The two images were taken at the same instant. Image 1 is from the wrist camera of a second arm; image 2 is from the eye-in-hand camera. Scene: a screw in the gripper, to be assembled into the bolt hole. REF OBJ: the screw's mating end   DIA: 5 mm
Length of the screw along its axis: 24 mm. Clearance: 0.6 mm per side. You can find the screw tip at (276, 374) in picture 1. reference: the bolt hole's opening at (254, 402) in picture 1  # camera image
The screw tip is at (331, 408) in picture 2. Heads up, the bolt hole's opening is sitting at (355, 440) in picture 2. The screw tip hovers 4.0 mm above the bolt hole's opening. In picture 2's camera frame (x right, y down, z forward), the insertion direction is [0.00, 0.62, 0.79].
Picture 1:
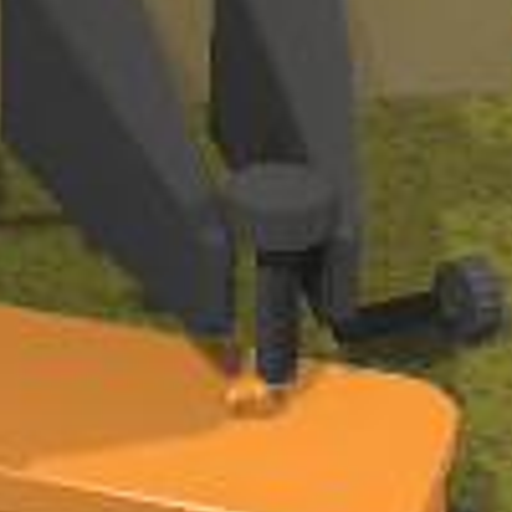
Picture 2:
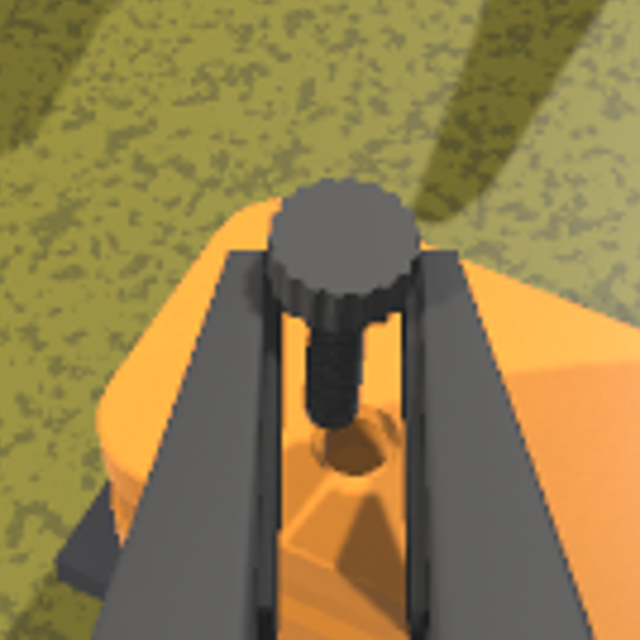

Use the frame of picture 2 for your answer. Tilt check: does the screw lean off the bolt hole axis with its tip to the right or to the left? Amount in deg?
3 deg left

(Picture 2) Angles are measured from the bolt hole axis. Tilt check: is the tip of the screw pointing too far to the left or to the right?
left

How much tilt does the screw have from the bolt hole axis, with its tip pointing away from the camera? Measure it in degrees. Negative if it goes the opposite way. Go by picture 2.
-1

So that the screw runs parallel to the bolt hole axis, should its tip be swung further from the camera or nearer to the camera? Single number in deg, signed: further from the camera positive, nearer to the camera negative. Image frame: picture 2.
+1

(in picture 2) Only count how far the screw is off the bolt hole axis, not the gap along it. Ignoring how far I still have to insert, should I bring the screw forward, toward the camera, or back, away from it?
I should bring it forward.

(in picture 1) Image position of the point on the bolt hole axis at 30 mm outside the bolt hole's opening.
(268, 163)

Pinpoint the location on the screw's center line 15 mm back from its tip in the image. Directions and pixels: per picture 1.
(278, 258)

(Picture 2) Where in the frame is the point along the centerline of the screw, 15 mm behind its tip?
(339, 303)

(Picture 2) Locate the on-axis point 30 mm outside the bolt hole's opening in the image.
(357, 226)

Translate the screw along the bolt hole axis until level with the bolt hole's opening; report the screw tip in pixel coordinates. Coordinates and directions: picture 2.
(331, 433)

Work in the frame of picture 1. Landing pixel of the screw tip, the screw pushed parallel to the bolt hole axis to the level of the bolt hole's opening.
(274, 404)
